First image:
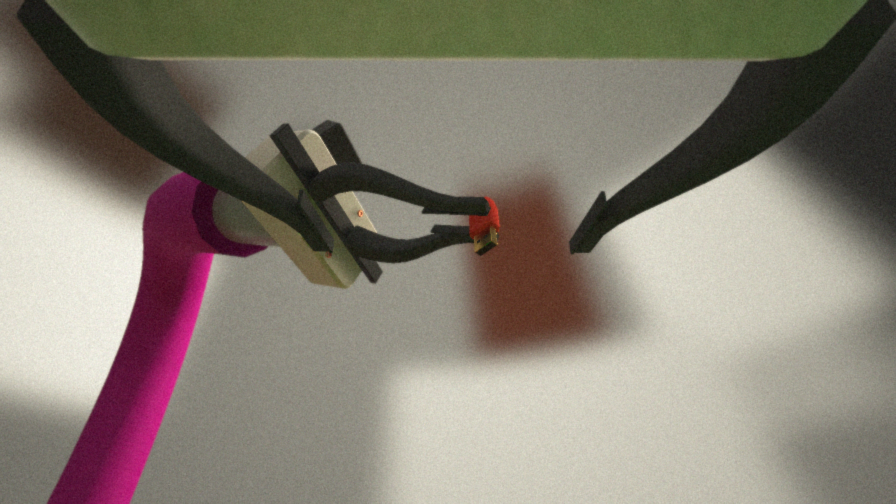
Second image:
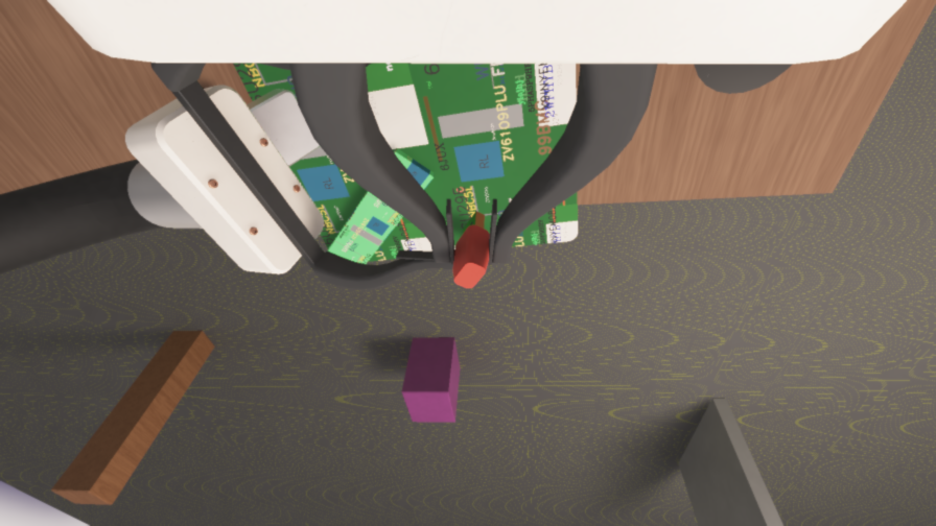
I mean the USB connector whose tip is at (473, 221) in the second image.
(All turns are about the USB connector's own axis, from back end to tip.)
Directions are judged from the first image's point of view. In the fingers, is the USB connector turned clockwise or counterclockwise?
counterclockwise
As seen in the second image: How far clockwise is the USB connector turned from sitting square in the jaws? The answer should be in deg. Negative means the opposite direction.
28.9
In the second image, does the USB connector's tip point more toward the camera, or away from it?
away
